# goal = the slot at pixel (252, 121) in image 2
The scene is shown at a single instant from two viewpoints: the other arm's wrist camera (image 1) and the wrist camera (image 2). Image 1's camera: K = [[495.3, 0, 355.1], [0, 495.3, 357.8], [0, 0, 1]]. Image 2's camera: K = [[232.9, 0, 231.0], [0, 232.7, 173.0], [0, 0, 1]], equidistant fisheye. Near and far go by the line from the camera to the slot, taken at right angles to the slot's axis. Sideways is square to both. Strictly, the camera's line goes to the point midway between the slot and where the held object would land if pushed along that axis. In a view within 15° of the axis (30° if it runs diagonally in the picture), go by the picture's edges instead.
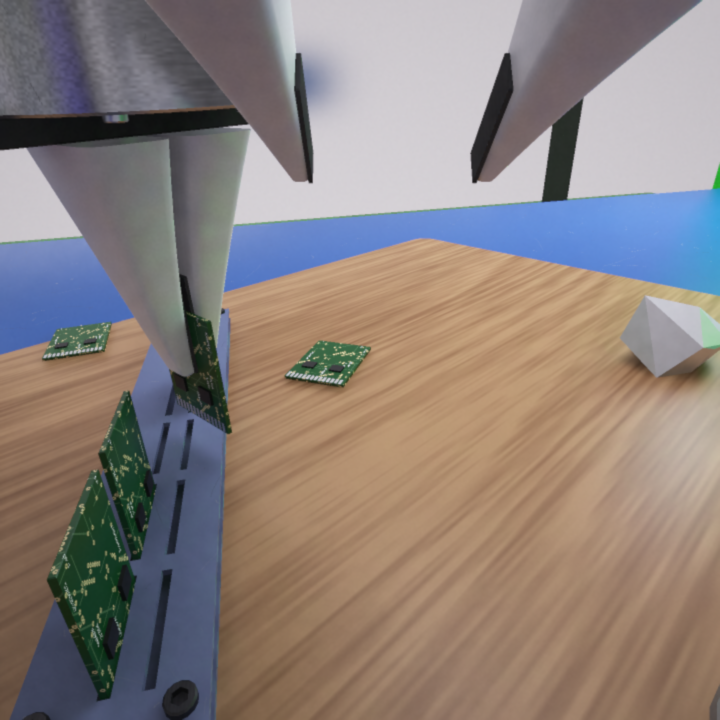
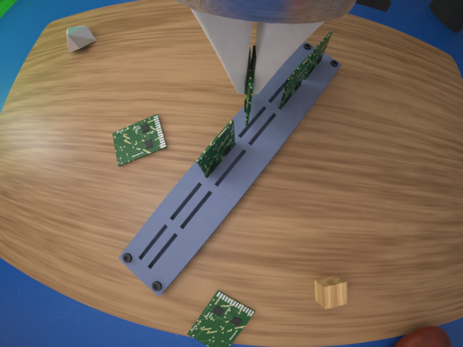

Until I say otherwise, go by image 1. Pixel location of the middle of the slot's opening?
(186, 442)
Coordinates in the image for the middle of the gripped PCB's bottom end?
(203, 418)
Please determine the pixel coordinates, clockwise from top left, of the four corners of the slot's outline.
(186, 419), (194, 419), (186, 469), (178, 470)
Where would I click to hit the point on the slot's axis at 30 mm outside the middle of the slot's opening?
(170, 368)
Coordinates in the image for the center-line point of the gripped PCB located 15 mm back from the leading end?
(195, 381)
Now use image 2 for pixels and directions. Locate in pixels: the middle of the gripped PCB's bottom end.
(246, 106)
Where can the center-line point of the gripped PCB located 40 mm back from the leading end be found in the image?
(250, 67)
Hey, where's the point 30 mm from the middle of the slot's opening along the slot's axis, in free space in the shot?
(255, 98)
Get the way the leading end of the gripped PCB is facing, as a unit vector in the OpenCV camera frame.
[0.00, 0.25, 0.97]
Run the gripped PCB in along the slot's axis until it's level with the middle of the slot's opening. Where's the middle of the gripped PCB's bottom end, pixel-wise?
(245, 113)
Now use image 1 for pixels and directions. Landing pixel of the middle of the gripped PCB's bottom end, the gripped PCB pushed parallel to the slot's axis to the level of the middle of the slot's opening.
(208, 442)
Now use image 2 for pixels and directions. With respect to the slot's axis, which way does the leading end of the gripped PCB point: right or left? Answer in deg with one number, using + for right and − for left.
-2
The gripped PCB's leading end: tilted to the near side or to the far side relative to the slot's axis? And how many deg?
near side, 1 degree
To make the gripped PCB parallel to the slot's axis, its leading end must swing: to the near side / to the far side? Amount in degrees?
far side, 1 degree
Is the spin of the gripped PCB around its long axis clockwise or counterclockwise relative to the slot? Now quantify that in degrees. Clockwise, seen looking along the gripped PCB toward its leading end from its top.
counterclockwise, 39 degrees
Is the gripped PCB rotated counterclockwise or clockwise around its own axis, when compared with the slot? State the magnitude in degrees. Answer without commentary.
counterclockwise, 39 degrees
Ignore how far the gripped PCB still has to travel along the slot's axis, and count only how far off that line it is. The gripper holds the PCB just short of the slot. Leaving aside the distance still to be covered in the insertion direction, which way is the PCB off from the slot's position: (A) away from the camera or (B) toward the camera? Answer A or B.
A
